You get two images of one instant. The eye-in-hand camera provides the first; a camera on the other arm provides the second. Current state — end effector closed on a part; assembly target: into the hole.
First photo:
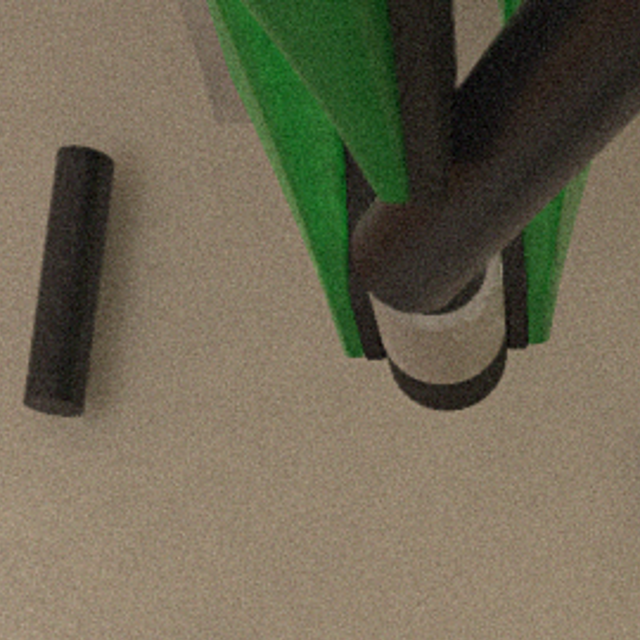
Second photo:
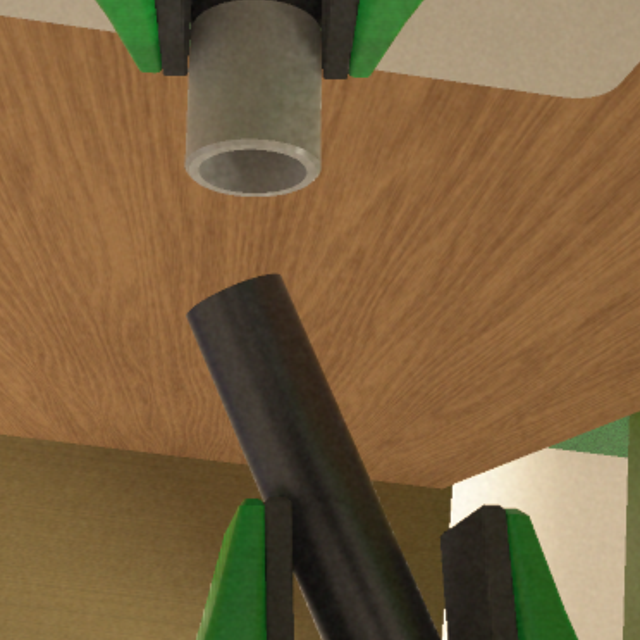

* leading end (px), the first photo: x=408, y=257
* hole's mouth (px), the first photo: x=432, y=263
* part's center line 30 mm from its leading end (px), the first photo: x=556, y=86
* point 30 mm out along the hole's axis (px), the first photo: x=402, y=82
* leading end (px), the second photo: x=233, y=296
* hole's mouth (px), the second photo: x=252, y=172
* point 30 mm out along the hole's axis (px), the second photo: x=245, y=487
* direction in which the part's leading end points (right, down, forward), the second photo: [-0.39, -0.91, 0.15]
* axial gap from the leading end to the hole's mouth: 11 mm
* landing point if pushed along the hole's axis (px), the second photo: x=236, y=190
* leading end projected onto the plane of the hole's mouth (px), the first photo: x=419, y=310
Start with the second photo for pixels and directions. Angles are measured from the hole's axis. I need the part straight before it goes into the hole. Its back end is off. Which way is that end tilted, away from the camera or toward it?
Away from the camera.
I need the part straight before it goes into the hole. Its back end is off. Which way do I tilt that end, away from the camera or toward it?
Toward the camera.
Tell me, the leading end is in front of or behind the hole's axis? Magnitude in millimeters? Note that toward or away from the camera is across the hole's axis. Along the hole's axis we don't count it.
behind, 5 mm
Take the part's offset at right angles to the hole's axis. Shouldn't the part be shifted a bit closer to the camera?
Yes
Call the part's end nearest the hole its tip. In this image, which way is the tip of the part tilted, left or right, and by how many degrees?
Left, 24 degrees
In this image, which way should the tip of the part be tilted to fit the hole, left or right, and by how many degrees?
Right, 24 degrees
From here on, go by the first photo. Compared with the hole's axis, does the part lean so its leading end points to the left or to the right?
left
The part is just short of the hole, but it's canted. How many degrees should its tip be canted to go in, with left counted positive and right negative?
-24°
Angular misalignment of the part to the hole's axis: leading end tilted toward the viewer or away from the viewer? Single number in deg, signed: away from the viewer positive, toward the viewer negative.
+7
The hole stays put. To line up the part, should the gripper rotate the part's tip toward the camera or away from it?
Rotate the tip 7° toward the camera.
